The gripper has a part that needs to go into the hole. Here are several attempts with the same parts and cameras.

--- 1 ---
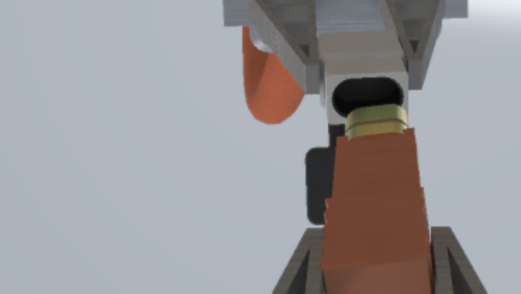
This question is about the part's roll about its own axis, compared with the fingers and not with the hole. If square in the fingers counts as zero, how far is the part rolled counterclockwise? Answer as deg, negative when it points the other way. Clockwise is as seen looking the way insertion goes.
7
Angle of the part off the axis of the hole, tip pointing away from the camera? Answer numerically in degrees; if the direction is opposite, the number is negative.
-4
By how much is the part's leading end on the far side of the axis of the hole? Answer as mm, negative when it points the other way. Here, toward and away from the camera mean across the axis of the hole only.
1.6
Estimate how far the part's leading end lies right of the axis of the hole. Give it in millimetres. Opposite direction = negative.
0.8
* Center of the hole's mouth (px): [367, 98]
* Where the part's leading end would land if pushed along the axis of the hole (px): [372, 102]
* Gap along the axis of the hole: 12.9 mm

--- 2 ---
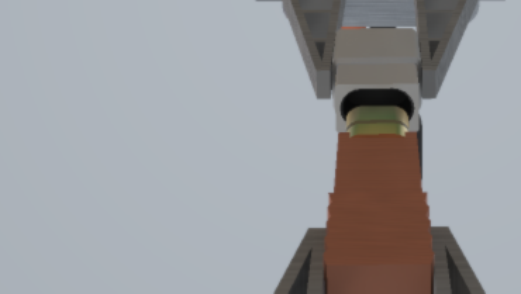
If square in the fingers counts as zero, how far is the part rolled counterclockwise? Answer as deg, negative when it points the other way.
0
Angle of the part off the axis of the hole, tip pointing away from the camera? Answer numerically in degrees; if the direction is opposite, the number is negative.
0
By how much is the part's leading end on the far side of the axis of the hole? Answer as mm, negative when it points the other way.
0.0
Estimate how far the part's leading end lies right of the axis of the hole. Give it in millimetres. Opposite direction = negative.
0.0
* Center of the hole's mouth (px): [377, 108]
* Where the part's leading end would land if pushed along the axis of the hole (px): [377, 108]
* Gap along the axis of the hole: 6.4 mm

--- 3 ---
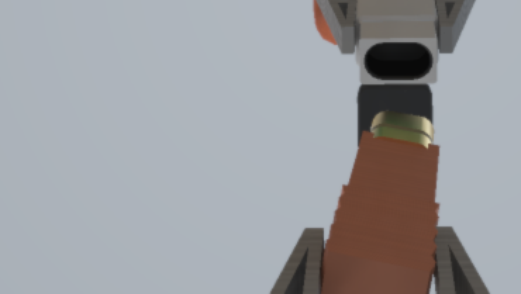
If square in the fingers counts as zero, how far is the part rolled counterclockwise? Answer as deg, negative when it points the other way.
-9
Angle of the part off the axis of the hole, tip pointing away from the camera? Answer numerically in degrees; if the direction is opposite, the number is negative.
3
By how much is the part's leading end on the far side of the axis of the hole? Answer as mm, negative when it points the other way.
7.2
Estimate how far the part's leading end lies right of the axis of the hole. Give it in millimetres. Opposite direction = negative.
0.1
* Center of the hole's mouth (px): [398, 61]
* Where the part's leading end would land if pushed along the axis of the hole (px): [400, 83]
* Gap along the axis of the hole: 26.9 mm

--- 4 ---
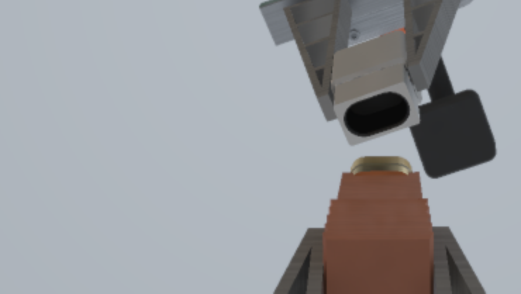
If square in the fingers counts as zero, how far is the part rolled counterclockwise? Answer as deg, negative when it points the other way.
0
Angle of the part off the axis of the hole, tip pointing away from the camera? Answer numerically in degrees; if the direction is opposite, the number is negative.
16
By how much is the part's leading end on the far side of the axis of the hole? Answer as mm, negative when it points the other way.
2.7
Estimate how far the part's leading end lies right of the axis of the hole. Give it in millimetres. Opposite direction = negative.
1.0
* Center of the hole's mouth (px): [376, 114]
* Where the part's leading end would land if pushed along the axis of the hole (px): [380, 122]
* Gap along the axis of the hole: 27.3 mm

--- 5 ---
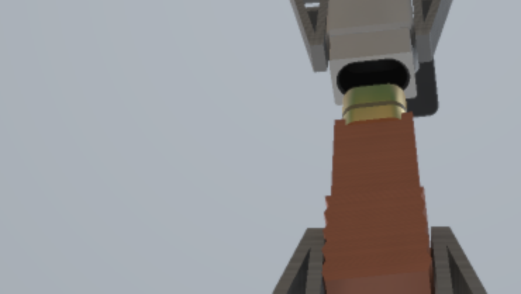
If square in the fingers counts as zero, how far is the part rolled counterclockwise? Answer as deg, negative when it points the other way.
6
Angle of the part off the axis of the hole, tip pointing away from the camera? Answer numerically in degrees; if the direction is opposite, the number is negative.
0
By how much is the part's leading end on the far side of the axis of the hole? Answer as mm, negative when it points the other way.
-0.2
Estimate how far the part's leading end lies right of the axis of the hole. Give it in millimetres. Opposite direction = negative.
0.1
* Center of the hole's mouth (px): [373, 79]
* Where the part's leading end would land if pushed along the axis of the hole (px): [373, 78]
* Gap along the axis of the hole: 9.8 mm

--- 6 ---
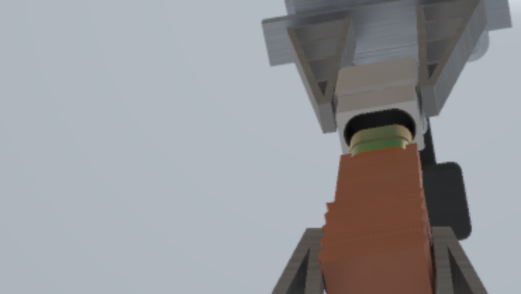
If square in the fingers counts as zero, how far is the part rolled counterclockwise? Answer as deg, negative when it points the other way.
10
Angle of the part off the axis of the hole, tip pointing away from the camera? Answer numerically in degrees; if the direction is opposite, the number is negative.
0
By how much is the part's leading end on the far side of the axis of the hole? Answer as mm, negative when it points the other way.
-0.6
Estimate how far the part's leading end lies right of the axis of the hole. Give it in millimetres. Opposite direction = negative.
0.4
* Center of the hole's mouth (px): [380, 131]
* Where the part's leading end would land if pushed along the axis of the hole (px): [381, 129]
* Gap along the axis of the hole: 8.3 mm

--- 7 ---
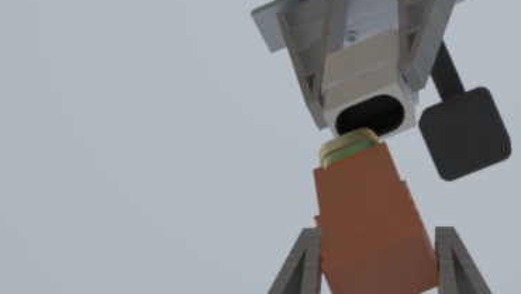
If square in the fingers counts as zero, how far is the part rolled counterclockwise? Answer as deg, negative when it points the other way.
19
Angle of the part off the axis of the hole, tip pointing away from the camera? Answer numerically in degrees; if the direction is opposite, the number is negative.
9
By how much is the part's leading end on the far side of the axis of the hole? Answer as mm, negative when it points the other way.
2.8
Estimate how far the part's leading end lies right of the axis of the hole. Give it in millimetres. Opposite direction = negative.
-5.7
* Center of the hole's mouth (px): [370, 119]
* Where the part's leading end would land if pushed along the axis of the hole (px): [349, 127]
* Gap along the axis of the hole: 11.3 mm

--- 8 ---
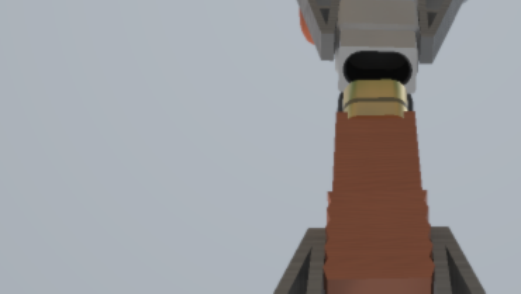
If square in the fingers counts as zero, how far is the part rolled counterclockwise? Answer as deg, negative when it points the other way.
0
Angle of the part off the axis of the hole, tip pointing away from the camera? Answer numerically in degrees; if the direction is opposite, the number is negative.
-9
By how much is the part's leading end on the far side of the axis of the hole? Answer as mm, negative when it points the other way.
-4.8
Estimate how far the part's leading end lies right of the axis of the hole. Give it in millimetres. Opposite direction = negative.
-0.8
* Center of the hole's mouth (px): [377, 70]
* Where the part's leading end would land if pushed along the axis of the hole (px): [374, 54]
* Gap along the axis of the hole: 25.1 mm
